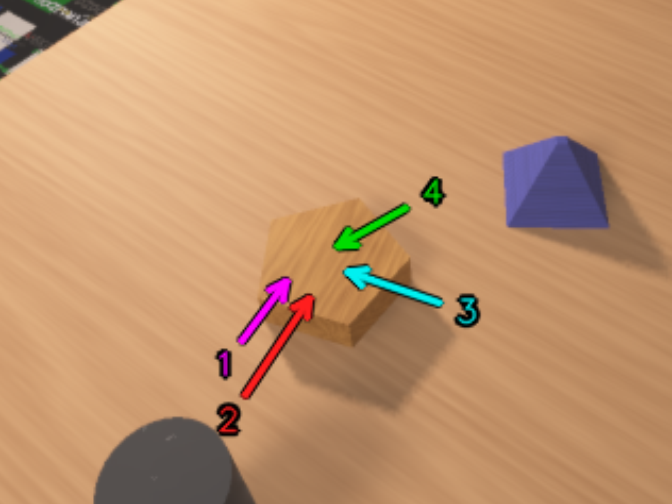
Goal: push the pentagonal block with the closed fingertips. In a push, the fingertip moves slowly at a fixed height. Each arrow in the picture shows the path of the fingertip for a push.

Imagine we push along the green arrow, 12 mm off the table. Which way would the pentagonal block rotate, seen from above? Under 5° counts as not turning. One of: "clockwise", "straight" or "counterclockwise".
counterclockwise

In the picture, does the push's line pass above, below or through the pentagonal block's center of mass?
Above it

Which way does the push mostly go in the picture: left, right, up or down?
left
